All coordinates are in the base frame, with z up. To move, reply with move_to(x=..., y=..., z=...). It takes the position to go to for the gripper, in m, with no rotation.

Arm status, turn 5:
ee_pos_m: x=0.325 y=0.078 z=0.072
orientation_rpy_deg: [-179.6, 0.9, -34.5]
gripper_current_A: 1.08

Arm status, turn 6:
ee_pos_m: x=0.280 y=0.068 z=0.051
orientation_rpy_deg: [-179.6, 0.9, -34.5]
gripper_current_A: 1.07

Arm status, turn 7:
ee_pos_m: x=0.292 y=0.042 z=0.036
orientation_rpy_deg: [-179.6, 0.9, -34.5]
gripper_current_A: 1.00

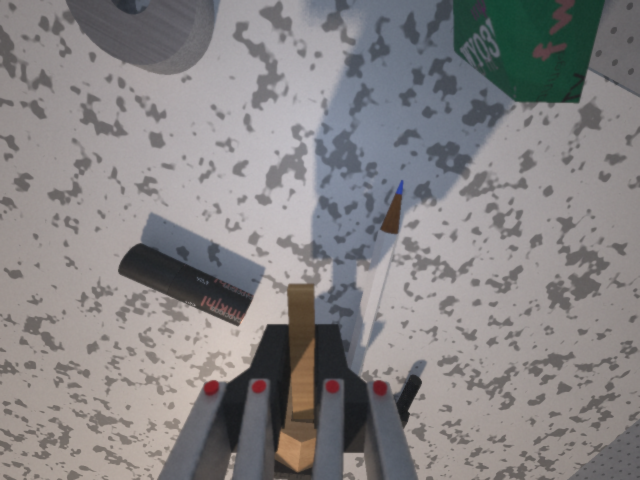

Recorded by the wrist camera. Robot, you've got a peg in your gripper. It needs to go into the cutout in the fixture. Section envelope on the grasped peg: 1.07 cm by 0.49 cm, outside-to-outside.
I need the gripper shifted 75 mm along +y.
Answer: move_to(x=0.292, y=0.117, z=0.036)
